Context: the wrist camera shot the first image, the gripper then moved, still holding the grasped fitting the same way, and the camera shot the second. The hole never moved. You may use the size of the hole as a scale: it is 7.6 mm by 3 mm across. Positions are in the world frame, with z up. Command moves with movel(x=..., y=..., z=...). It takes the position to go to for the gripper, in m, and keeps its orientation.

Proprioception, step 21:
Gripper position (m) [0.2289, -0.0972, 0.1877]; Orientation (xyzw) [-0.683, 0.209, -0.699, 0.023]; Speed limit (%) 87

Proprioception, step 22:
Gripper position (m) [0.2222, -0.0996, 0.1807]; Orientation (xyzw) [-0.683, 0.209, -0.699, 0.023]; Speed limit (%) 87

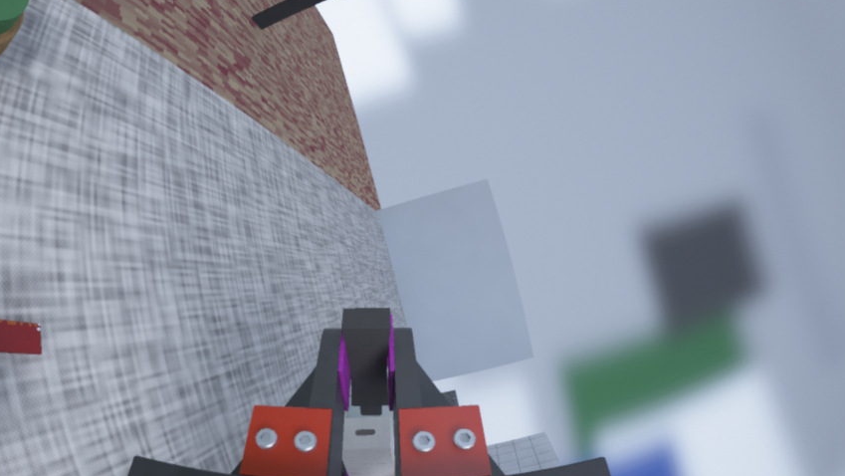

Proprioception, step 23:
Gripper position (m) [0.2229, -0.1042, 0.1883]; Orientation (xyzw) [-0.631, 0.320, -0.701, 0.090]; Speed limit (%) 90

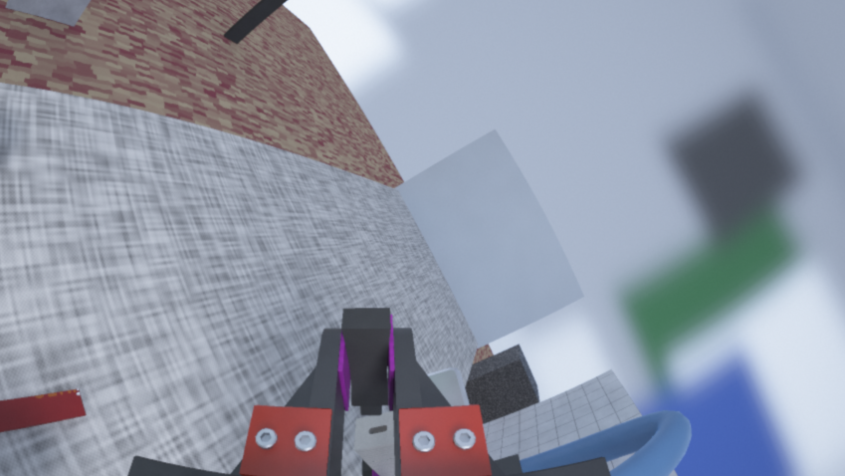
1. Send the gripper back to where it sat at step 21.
movel(x=0.2289, y=-0.0972, z=0.1877)
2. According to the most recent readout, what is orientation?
[-0.631, 0.320, -0.701, 0.090]
